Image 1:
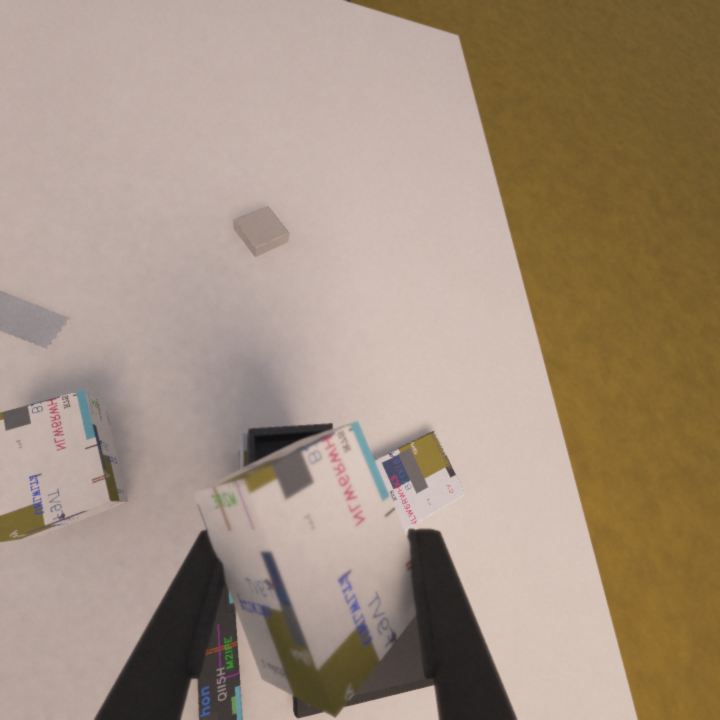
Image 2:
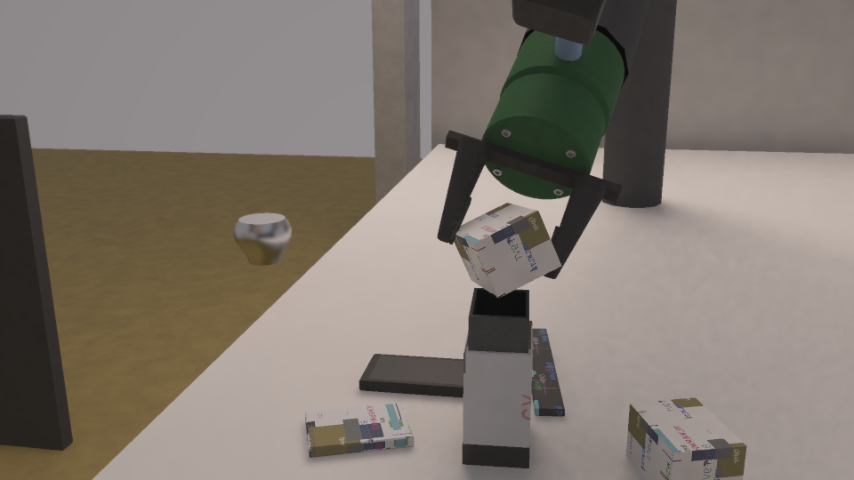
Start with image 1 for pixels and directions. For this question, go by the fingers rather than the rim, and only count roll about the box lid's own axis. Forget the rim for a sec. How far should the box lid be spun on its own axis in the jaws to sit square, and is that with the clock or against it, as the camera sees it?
30 degrees with the clock
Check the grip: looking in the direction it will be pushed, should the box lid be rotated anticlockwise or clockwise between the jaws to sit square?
It should be rotated clockwise between the jaws.
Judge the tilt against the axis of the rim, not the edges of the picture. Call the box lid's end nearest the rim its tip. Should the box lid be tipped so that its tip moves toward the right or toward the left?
Its tip should move toward the right.
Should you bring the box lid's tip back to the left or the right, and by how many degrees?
The right, 24°
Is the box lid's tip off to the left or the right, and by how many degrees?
The left, 24°
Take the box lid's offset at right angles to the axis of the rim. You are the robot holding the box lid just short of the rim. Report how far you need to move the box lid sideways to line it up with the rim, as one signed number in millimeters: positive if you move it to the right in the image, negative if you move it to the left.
+4.3 mm
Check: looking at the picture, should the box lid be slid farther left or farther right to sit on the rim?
Farther right
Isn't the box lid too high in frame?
No
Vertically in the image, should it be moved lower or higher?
Higher
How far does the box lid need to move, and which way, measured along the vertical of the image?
13.8 mm toward the top
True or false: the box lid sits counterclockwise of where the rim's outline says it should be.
True.
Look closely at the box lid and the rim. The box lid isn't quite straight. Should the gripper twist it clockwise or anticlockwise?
clockwise
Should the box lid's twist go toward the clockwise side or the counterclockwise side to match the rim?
clockwise
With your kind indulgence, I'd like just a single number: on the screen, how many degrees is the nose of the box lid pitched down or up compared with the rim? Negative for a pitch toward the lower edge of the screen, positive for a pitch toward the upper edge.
-3°
